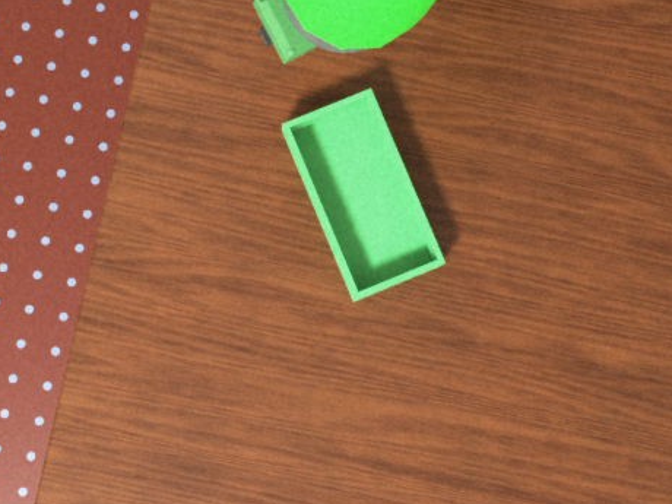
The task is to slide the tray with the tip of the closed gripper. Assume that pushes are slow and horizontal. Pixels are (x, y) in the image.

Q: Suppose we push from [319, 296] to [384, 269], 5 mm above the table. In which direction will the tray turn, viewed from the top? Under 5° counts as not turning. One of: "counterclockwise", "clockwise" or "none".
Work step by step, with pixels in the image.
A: In the image, it goes mostly right.
The center of mass is at [361, 196].
The push's line passes below the center of mass.
Pushing right, below the center of mass, turns it counterclockwise.
Answer: counterclockwise
